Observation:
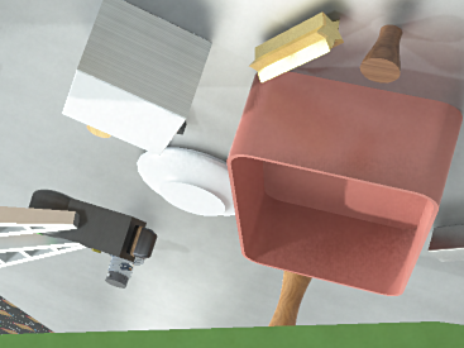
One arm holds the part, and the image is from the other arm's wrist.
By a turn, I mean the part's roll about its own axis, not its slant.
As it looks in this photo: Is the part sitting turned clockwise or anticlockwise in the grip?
Anticlockwise
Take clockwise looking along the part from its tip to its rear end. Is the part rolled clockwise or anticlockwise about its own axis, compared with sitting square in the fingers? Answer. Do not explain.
Anticlockwise
